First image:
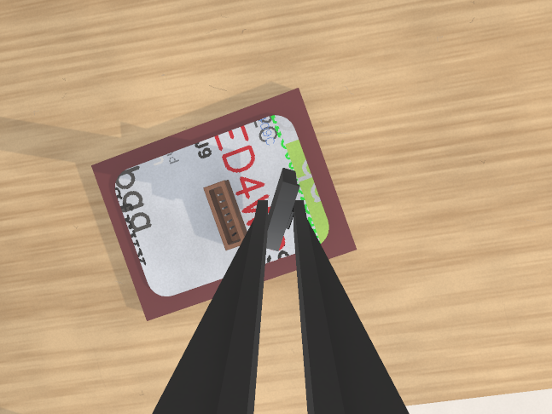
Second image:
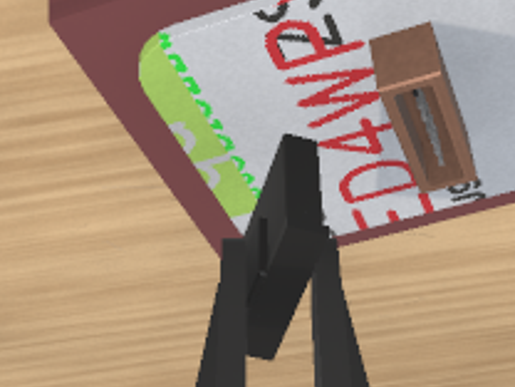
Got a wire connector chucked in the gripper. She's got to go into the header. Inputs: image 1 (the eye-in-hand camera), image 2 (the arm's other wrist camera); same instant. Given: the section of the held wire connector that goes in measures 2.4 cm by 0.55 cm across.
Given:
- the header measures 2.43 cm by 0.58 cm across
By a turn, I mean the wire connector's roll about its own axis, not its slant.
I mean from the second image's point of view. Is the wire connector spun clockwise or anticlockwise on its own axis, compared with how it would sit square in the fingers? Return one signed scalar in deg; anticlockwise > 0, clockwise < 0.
-17
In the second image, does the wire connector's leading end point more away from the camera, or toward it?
Away
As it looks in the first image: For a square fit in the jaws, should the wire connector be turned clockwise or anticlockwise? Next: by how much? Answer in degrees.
17° anticlockwise
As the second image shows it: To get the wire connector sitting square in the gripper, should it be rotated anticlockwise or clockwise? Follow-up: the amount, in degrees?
17° anticlockwise
